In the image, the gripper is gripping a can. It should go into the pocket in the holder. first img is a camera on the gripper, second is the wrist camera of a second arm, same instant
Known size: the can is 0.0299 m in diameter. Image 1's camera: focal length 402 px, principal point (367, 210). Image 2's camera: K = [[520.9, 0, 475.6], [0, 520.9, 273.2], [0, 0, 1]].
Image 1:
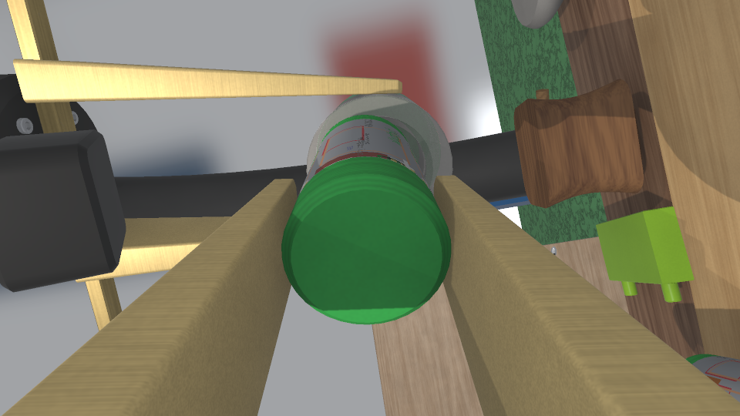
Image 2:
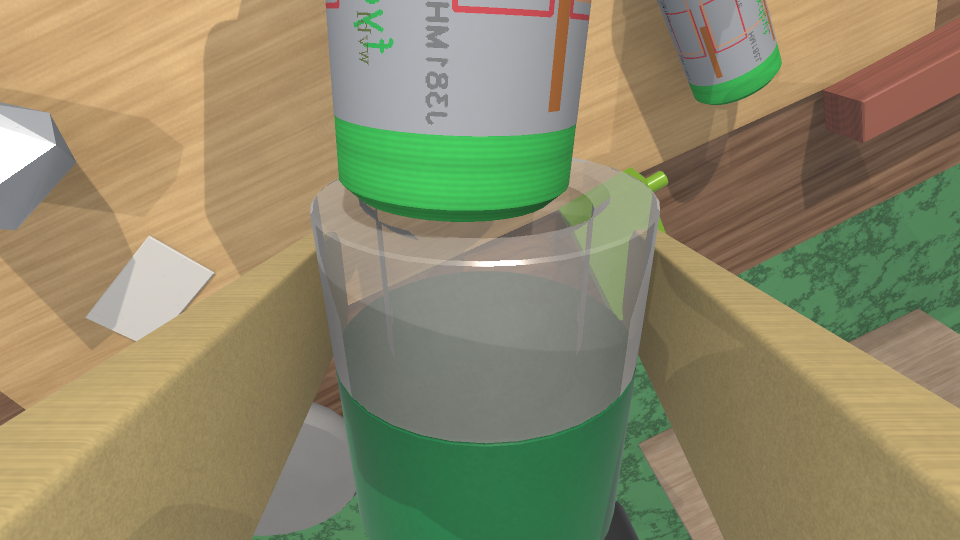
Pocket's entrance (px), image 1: (379, 171)
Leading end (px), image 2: (454, 189)

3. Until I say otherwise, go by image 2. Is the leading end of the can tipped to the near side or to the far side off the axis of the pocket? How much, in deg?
Near side, 1 degree

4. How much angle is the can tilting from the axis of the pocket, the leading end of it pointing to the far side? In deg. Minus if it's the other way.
-1
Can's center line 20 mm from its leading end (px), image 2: (458, 23)

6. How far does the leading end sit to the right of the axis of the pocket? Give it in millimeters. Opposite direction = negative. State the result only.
-4.1

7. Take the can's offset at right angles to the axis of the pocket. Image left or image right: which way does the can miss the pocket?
Image left

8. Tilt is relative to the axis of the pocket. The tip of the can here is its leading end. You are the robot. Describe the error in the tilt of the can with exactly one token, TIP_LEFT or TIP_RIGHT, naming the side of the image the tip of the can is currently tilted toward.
TIP_LEFT

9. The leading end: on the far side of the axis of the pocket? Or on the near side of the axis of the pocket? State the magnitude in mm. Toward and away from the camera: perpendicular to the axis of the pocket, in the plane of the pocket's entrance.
Near side, 4.6 mm
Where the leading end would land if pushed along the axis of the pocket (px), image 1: (364, 159)
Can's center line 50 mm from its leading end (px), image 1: (365, 223)
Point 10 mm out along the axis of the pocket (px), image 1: (379, 178)
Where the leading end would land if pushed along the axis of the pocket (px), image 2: (455, 201)
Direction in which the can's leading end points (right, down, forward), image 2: [-0.04, 0.90, 0.43]
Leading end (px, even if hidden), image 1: (364, 160)
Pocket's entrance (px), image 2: (484, 190)
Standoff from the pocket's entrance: 1.7 mm
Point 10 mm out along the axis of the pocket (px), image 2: (483, 118)
